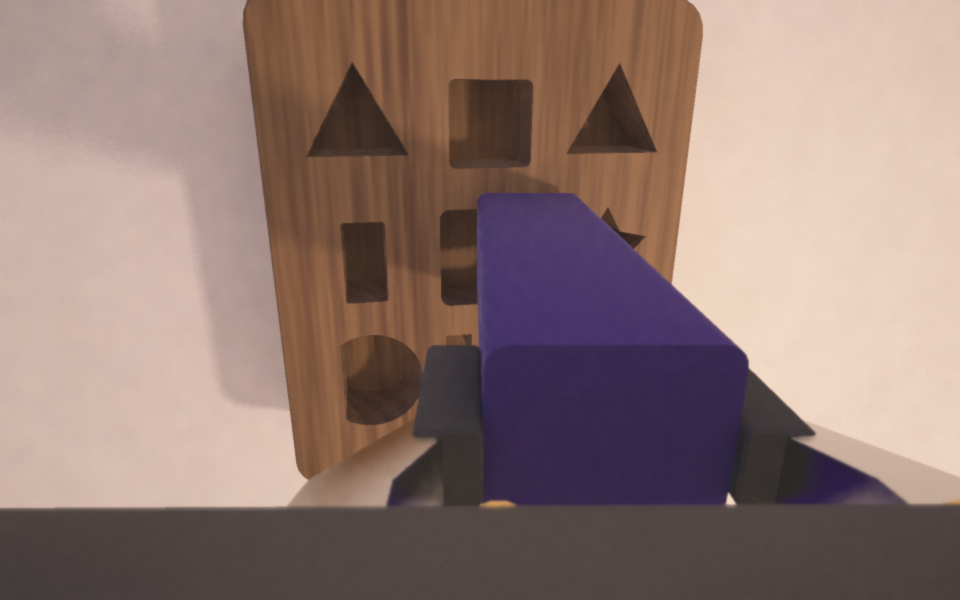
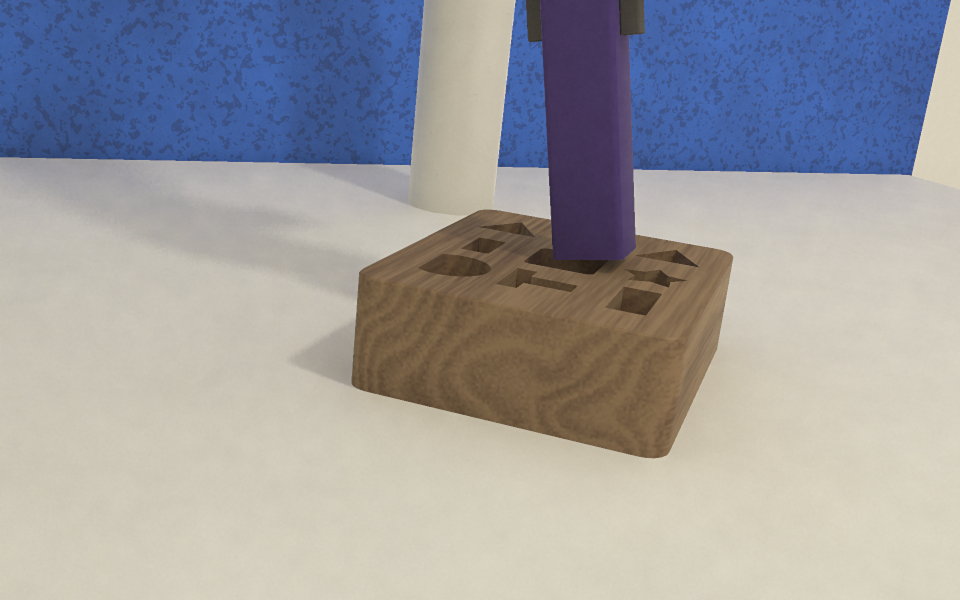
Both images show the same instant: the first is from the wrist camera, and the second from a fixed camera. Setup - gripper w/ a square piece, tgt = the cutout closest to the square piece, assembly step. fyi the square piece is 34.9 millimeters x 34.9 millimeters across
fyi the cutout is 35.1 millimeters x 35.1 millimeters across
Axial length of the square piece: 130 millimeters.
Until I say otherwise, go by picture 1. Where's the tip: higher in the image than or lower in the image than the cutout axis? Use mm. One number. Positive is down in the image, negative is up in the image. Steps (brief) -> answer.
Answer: Tip at (527, 243), cutout at (489, 257)
Gap along the axis ≈ 4.9 mm
Pushed straight in, it lands at (523, 239)
Its miss has a component of 15.9 px up in the image
Scale that way ≈ 2.72 px/mm
Offset = 15.9 / 2.72 = 5.8 mm
So: -5.8
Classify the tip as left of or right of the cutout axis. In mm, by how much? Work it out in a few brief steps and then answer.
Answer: Tip at (527, 243), cutout at (489, 257)
Gap along the axis ≈ 4.9 mm
Pushed straight in, it lands at (523, 239)
Its miss has a component of 33.8 px right
Scale that way ≈ 2.73 px/mm
Offset = 33.8 / 2.73 = 12.4 mm
So: right, 12.4 mm
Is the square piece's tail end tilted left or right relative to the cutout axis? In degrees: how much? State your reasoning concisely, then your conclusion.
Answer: Tip at (527, 243)
50 mm back along its center line: (543, 286)
If it were straight, that would be at (576, 289)
The difference has a component of 32.6 px left
At about 3.56 px/mm, that's 32.6 / 3.56 = 9.2 mm
Its tail end leans asin(9.2 / 50) = 11° that way, so its tip points right
So: left, 11°
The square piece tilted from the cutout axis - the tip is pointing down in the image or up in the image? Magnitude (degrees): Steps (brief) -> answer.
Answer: Tip at (527, 243)
50 mm back along its center line: (543, 286)
If it were straight, that would be at (576, 289)
The difference has a component of 4.0 px up in the image
At about 3.52 px/mm, that's 4.0 / 3.52 = 1.1 mm
Its tail end leans asin(1.1 / 50) = 1° that way, so its tip points down in the image
So: down, 1°
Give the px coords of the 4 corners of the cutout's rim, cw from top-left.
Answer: (439, 210), (538, 206), (534, 300), (441, 306)
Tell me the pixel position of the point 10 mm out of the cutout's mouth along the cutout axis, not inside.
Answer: (495, 265)
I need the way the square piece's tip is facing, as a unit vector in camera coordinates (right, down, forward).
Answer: [-0.01, -0.32, 0.95]
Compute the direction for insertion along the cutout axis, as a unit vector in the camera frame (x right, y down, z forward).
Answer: [-0.19, -0.34, 0.92]
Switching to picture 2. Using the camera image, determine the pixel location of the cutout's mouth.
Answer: (566, 260)
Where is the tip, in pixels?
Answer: (595, 253)
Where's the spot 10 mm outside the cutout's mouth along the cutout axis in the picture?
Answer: (569, 241)
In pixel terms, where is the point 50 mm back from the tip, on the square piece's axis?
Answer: (590, 151)
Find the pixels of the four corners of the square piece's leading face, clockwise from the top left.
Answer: (551, 260), (569, 247), (637, 246), (622, 260)
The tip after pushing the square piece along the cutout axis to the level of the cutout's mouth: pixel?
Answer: (593, 262)
